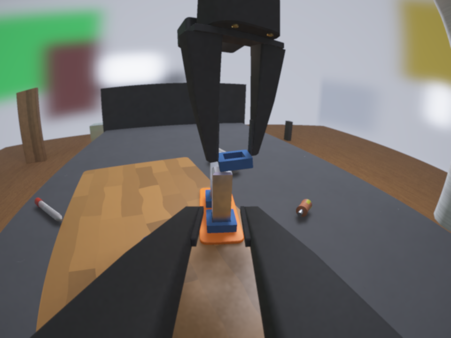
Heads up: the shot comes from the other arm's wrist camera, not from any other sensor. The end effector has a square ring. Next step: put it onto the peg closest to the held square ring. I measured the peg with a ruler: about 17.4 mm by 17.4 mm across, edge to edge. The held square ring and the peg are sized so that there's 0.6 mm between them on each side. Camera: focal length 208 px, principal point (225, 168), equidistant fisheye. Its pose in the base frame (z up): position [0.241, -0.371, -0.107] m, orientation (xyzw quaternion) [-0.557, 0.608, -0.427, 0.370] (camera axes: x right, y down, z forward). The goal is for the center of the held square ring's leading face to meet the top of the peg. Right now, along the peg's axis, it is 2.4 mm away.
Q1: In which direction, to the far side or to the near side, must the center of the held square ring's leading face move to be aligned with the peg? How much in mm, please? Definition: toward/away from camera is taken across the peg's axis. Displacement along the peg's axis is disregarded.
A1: Can't tell exactly from this view: somewhere between 12.0 mm to the near side and 1.0 mm to the near side. A closer look or another angle would help.
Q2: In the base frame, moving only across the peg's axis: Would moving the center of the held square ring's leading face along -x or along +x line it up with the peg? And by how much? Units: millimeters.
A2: Unclear from this view: somewhere between 13.0 mm -x and 3.0 mm -x. I'd look again from closer, or from another side.
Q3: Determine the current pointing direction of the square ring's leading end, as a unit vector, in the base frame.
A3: [-0.03, -0.12, -0.99]
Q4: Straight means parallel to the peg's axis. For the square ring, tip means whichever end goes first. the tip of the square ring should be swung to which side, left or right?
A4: left
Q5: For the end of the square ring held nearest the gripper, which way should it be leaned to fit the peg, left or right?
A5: right
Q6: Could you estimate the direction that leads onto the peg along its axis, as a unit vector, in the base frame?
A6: [0.00, 0.00, -1.00]
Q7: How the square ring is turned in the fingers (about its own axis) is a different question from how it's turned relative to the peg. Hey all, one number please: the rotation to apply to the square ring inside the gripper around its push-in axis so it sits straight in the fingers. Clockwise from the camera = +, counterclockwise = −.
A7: -25.2°
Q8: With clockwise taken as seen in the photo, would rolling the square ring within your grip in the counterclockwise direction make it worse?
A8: No
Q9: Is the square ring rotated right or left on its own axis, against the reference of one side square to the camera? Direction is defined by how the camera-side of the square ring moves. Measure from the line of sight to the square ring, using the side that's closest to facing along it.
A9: Right
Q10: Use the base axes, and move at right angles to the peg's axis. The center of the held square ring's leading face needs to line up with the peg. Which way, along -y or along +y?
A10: +y
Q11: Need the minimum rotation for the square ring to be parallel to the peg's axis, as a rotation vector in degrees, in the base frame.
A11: [7, -2, 0]
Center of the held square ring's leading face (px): (234, 164)
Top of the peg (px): (221, 169)
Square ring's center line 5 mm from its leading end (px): (234, 159)
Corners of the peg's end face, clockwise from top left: (214, 166), (228, 166), (230, 171), (214, 172)
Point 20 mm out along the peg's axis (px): (222, 147)
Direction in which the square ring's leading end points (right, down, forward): [0.09, 0.93, 0.34]
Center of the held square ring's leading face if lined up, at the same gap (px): (221, 166)
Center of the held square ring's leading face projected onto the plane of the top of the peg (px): (234, 167)
